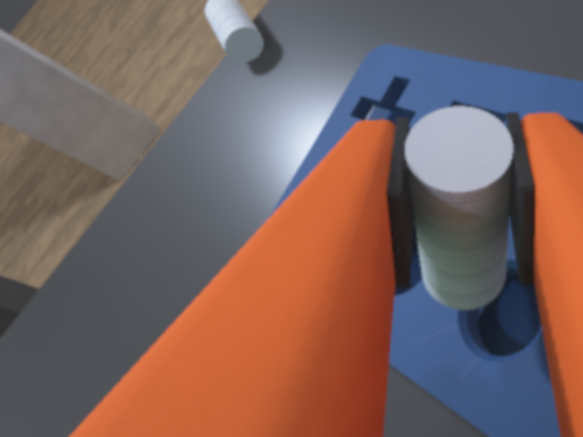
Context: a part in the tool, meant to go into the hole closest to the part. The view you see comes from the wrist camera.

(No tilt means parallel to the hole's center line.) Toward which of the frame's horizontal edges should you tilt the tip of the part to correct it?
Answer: Toward the top edge

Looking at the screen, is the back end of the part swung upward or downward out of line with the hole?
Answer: upward

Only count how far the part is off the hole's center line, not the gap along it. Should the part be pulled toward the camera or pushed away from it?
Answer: pulled

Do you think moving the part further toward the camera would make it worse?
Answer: No

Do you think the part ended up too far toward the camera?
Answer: No

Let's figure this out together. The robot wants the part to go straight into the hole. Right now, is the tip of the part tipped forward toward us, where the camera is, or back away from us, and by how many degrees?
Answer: Back away from us, 22 degrees.

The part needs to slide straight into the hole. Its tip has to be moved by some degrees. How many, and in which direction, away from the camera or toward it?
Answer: 22 degrees, toward the camera.

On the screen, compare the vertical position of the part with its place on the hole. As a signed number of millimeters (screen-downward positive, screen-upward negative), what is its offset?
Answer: -2.4 mm

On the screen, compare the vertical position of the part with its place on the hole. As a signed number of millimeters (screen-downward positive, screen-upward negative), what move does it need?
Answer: +2.4 mm

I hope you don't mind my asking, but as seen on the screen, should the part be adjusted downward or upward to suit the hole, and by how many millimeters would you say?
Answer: Downward, 2.4 mm
